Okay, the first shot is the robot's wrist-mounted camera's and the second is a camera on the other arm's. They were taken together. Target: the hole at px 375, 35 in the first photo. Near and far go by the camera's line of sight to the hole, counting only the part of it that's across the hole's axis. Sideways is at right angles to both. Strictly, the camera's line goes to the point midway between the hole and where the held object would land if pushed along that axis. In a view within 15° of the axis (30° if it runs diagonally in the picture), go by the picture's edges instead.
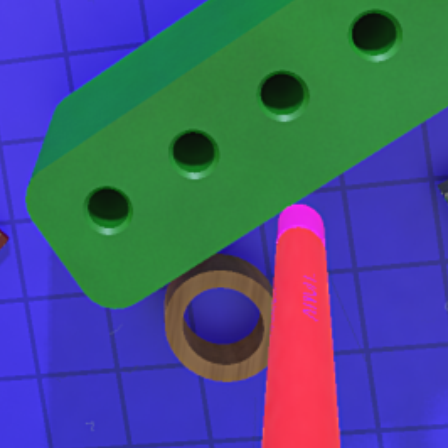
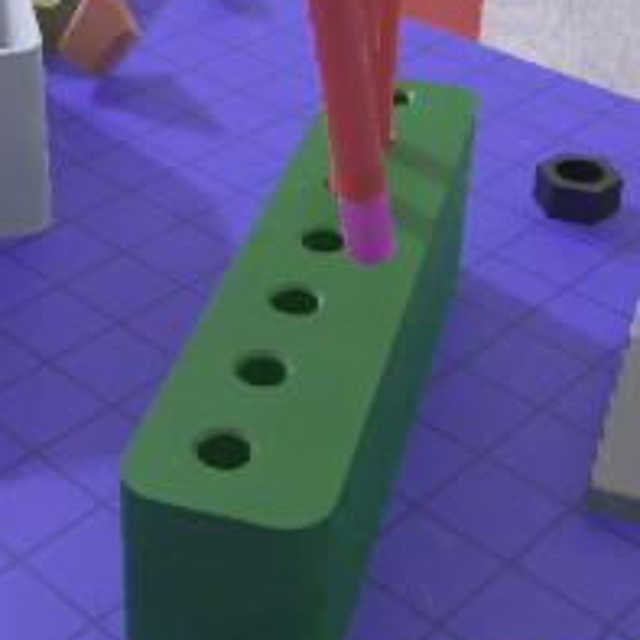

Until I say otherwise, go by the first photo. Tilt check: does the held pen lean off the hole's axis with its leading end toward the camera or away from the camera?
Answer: away

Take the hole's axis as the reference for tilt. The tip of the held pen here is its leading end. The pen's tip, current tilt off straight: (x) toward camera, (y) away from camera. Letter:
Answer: y

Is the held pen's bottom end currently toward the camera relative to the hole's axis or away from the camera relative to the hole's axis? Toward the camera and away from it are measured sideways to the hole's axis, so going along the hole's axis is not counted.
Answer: away

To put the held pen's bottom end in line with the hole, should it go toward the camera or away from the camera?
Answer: toward

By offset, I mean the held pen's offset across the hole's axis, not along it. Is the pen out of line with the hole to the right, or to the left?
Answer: left

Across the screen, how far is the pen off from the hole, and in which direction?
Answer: 29.8 mm to the left

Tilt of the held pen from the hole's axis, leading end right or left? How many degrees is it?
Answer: right, 5°

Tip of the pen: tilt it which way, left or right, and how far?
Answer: 5° to the left
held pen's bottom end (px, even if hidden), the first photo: (300,225)
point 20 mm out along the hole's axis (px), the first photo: (404,64)
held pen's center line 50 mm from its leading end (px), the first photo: (300,363)
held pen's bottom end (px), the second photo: (371,254)
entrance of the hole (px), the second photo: (324,238)
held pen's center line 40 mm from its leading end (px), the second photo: (338,34)
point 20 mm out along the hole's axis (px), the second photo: (329,146)
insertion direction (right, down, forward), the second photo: [0.01, 0.86, 0.52]
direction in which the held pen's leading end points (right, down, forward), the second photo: [0.20, 0.84, 0.51]
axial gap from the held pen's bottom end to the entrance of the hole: 18.3 mm
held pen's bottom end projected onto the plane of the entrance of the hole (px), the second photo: (364,344)
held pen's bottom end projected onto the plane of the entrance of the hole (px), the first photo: (285,182)

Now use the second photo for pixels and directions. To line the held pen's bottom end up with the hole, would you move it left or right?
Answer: left

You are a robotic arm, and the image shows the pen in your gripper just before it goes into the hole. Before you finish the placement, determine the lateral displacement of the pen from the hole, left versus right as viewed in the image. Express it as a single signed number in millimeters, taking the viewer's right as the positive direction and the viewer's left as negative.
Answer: +8.6 mm
